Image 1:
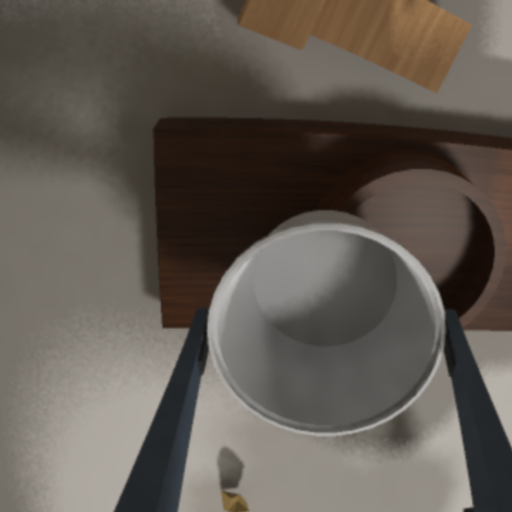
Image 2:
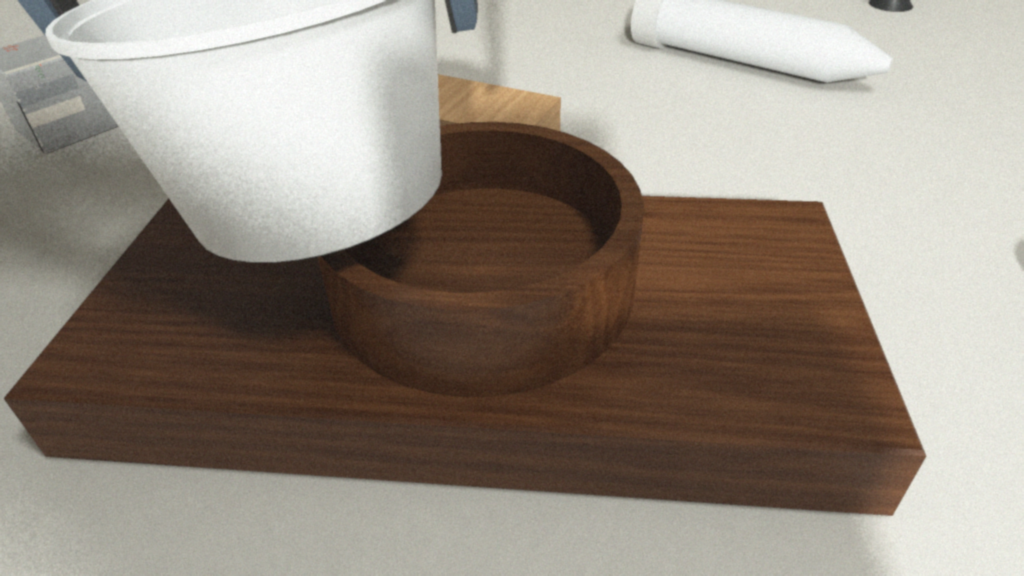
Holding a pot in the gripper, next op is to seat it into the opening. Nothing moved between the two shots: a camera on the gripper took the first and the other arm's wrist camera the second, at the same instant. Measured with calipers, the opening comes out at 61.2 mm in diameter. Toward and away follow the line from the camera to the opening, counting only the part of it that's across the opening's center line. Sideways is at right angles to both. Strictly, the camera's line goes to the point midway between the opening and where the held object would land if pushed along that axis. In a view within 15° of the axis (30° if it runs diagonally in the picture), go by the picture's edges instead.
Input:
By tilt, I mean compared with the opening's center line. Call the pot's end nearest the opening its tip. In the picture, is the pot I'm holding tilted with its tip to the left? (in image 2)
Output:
No

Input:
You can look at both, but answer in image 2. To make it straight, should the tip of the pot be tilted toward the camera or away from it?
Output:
The tip should be tilted 7° away from the camera.

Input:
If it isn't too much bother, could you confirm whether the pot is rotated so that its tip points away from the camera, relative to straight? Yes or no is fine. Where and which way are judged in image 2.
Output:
No

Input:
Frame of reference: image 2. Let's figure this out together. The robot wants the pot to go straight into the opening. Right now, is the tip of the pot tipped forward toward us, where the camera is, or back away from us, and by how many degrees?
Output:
Forward toward us, 7 degrees.

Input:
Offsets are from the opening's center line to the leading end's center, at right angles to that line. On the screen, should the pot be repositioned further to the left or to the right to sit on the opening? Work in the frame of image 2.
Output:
It should be repositioned further to the right.

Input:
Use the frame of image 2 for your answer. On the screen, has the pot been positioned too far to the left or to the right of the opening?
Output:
It has been positioned too far to the left.

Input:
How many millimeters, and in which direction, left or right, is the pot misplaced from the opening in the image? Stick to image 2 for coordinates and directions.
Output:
32 mm, left
